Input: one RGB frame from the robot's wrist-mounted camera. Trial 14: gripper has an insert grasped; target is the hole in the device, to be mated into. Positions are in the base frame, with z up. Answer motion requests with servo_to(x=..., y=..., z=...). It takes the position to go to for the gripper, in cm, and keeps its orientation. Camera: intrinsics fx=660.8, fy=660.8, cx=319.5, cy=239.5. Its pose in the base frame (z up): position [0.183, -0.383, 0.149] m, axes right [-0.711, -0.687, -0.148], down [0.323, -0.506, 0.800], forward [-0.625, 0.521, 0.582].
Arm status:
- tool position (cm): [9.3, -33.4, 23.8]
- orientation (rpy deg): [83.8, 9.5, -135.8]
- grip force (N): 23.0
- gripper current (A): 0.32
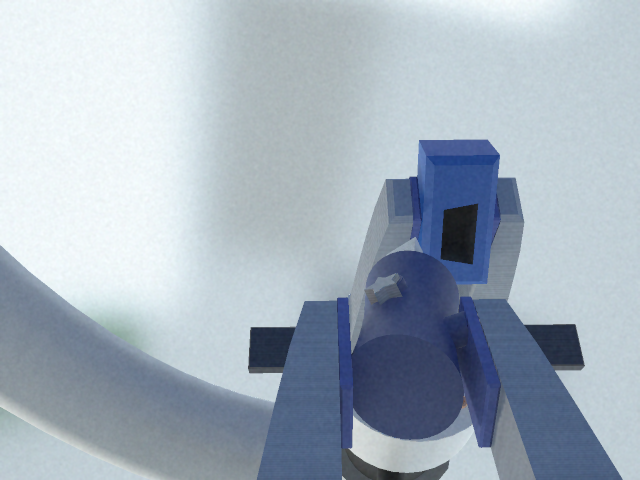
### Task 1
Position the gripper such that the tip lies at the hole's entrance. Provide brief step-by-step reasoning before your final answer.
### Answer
Now at [9.3, -33.4, 23.8]
Move by [-1.9, 0.1, -0.3]
x: 9.3 - 1.9 = 7.4
y: -33.4 + 0.1 = -33.3
z: 23.8 - 0.3 = 23.5
Final answer: servo_to(x=7.4, y=-33.3, z=23.5)
